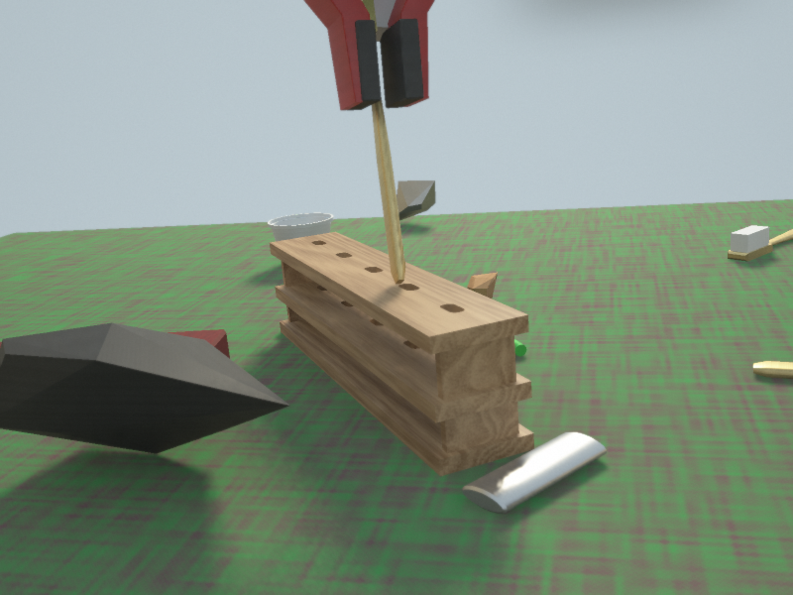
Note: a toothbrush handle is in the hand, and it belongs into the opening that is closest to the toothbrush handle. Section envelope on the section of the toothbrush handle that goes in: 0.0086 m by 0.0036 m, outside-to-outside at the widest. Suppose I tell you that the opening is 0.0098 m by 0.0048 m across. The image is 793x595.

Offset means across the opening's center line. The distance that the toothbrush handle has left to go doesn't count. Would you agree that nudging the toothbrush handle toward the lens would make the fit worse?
No
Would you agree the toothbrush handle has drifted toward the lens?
No
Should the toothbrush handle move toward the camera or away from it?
toward
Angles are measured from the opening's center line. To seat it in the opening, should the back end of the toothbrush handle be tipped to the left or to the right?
right
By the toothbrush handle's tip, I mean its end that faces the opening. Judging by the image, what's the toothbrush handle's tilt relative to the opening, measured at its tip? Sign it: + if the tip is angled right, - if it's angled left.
2°
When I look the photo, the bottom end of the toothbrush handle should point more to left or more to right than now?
left
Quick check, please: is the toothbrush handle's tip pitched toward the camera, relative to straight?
Yes
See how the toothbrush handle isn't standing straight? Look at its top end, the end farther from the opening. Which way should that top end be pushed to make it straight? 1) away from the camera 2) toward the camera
2
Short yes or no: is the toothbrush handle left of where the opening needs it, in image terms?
Yes
